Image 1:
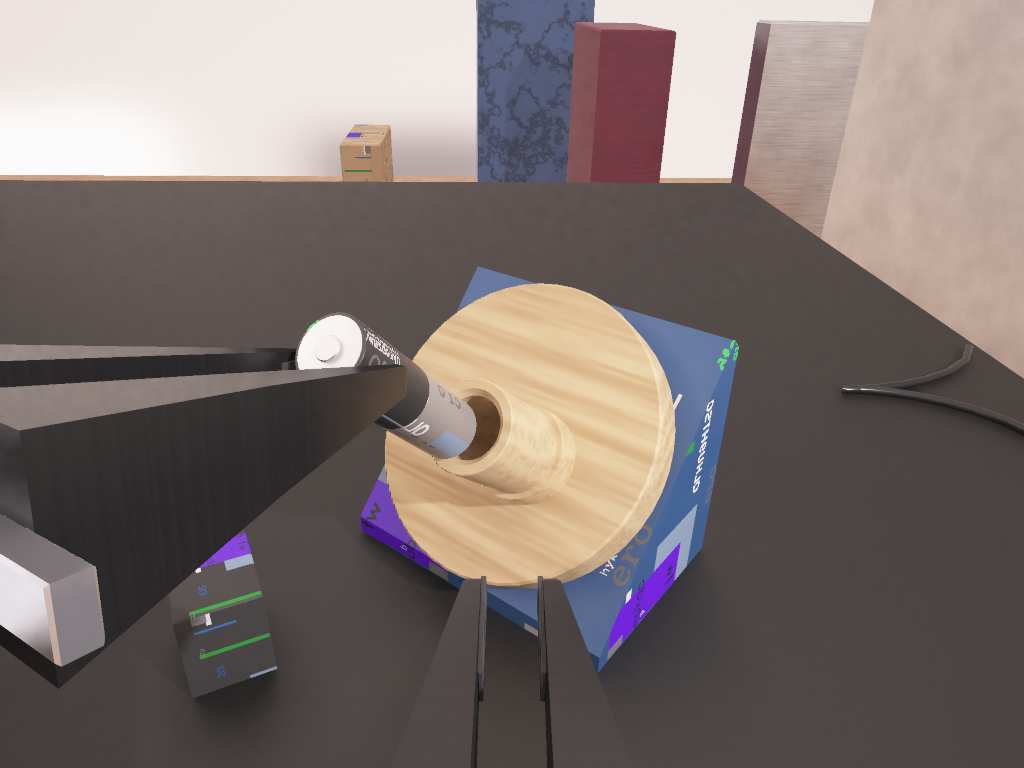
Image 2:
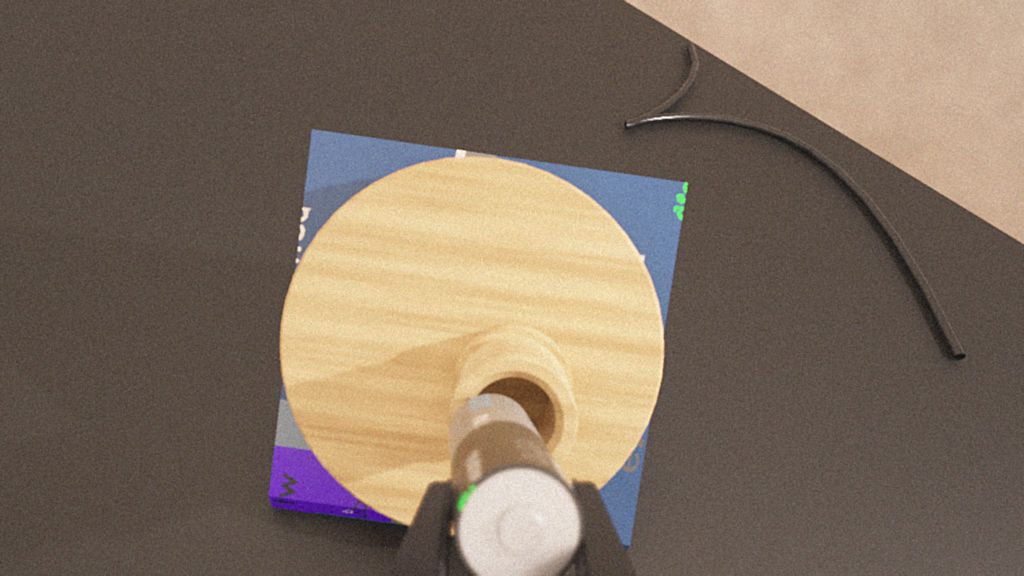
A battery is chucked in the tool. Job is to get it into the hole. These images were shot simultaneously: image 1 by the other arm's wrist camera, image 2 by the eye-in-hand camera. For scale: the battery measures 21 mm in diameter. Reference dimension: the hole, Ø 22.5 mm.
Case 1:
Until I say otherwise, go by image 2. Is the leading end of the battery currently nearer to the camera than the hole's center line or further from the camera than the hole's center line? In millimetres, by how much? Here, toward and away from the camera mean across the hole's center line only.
3 mm further
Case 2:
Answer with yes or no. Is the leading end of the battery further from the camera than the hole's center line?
Yes
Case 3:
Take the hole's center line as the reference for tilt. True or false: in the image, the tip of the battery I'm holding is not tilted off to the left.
False
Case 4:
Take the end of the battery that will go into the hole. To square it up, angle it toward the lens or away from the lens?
Toward the lens
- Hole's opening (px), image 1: [467, 426]
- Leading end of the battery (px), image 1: [448, 428]
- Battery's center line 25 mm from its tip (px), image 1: [413, 405]
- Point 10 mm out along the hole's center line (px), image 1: [452, 418]
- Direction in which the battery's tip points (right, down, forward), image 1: [0.35, 0.34, 0.87]
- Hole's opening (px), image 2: [512, 421]
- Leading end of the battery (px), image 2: [490, 434]
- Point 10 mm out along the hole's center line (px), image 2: [512, 432]
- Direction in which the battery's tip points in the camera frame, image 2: [-0.10, -0.01, 1.00]
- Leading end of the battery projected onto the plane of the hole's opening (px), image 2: [490, 432]
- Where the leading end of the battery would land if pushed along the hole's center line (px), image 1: [451, 430]
